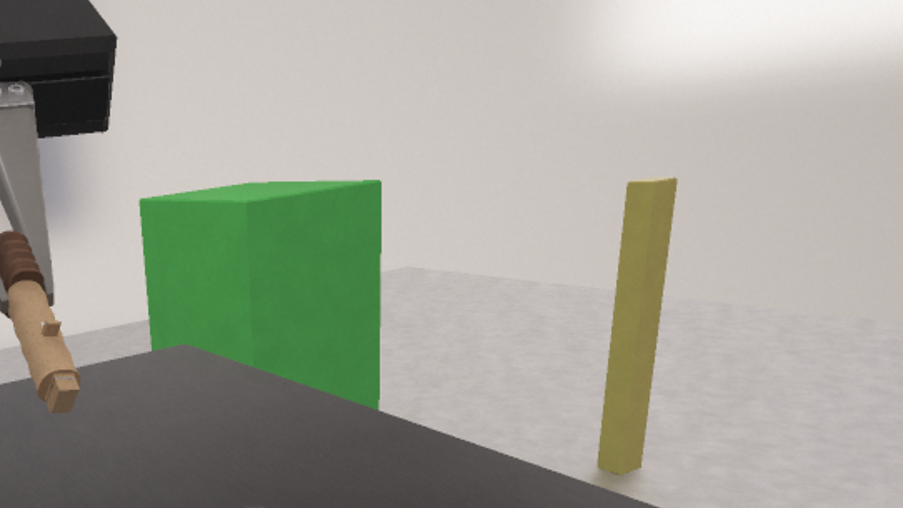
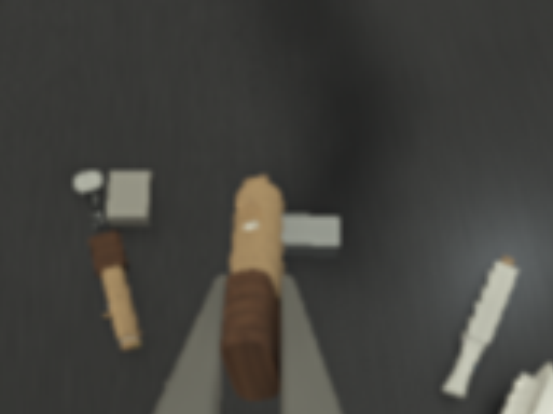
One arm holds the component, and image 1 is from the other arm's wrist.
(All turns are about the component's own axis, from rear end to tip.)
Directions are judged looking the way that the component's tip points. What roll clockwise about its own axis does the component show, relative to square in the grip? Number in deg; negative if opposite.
-12

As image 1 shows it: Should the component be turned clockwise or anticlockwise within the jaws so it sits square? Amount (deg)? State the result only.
Anticlockwise, 12 deg
